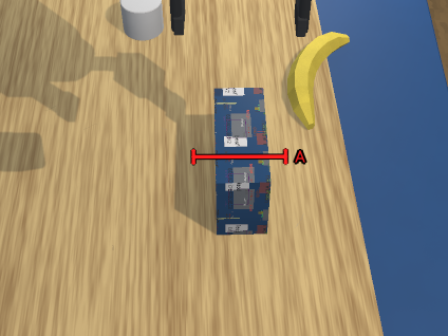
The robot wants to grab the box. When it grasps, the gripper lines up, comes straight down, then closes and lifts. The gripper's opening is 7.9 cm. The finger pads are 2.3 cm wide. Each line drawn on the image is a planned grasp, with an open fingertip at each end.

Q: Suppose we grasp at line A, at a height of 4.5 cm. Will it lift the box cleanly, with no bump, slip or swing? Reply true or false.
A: true
